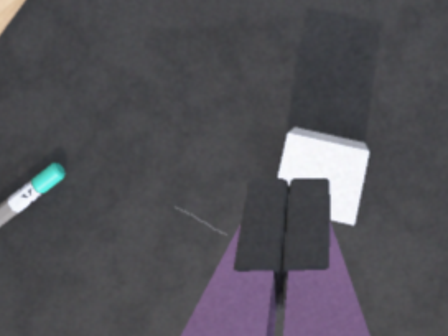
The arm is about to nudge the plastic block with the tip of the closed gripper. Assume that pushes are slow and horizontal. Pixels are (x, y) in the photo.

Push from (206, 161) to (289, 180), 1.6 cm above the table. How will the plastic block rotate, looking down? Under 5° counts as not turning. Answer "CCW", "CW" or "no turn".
CCW
